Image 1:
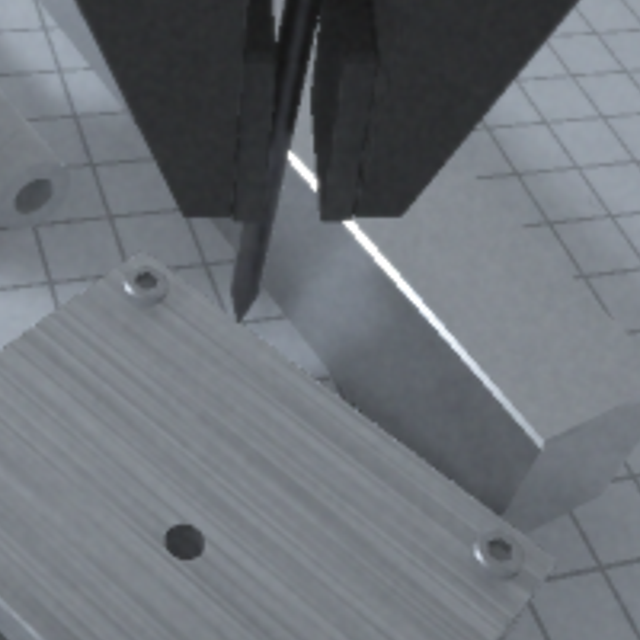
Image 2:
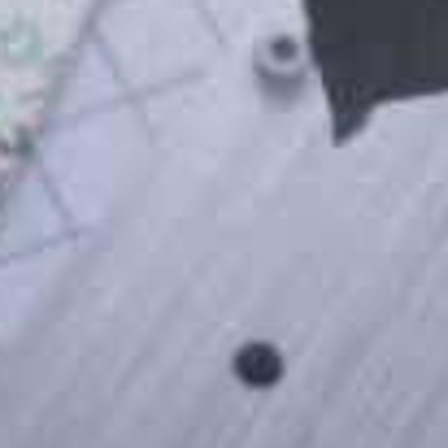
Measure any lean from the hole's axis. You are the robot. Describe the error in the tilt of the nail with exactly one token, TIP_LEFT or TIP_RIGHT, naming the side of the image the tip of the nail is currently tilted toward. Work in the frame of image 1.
TIP_RIGHT
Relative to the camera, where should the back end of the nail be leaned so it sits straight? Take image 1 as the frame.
Toward the camera
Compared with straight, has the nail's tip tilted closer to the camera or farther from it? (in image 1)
Closer to the camera.
